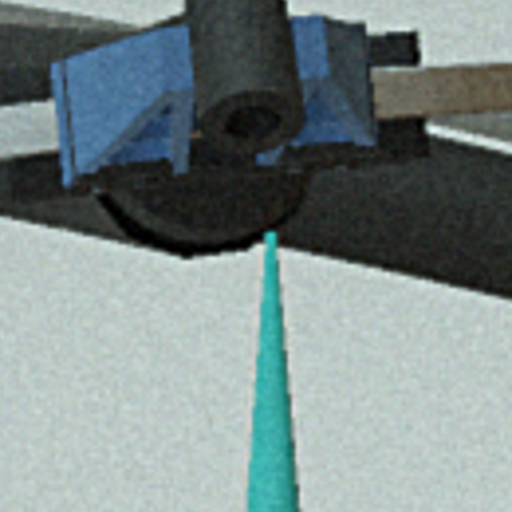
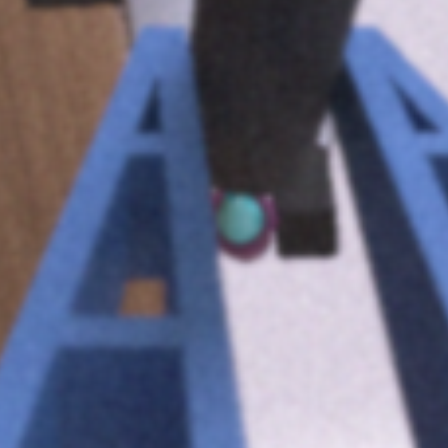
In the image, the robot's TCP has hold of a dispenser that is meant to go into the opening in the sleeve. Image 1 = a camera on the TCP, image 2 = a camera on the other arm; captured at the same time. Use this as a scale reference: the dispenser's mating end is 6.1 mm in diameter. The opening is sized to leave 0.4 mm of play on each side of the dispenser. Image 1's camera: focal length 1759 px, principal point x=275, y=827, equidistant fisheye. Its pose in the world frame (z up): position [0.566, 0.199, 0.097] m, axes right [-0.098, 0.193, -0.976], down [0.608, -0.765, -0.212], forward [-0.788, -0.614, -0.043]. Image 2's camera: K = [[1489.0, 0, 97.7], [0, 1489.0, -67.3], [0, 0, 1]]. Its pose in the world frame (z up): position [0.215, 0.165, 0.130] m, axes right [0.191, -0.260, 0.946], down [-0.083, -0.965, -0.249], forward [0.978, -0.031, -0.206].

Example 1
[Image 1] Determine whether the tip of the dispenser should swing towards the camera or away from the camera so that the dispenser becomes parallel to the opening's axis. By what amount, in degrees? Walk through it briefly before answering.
If it were straight, the dispenser would be seen about 56° from end-on
It's seen about 36° from end-on
Its rear end leans 56 - 36 = 20° towards the camera, so its tip points away from the camera
Answer: towards, 20°
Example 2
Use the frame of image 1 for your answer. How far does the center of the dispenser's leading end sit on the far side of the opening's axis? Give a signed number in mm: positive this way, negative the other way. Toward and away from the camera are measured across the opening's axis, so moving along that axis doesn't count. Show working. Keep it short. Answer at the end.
Image 1: tip at x=271, y=236, opening at x=252, y=123
Image 2: tip at x=232, y=197, opening at x=248, y=133
Let g be the gap along the axis, d the offset away from image 1's camera, and s the offset to the right in image 1
s ≈ 0.2 mm
In image 1 it looks 13.6 mm out along the axis: 0.79 g + 0.62 d = 13.6
In image 2 it looks 6.9 mm out along the axis: 0.43 g + 0.89 d + 0.14 s = 6.9
Solving: g = 18.0 mm, d = -1.0 mm
Answer: -1.0
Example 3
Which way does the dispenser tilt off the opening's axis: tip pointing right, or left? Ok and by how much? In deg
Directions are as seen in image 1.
right, 5°
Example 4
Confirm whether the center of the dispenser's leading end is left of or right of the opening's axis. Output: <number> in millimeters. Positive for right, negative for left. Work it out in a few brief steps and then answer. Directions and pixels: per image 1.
Tip at x=271, y=236, opening at x=252, y=123
Gap along the axis ≈ 18.1 mm
Pushed straight in, it lands at x=253, y=117
Its miss has a component of 1.6 px right
Scale that way ≈ 8.21 px/mm
Offset = 1.6 / 8.21 = 0.2 mm
Answer: 0.2
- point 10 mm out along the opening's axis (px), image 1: x=262, y=187
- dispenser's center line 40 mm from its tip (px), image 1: x=272, y=469
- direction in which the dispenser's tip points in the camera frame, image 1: [-0.01, -0.82, 0.57]
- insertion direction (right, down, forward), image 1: [-0.12, -0.96, 0.26]
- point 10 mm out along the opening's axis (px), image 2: x=240, y=176
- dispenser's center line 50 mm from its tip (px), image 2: x=239, y=218
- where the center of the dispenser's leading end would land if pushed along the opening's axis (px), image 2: x=246, y=122
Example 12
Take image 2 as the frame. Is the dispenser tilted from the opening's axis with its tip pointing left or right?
left
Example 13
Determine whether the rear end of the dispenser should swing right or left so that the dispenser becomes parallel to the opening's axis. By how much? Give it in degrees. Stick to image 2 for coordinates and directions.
left, 2°
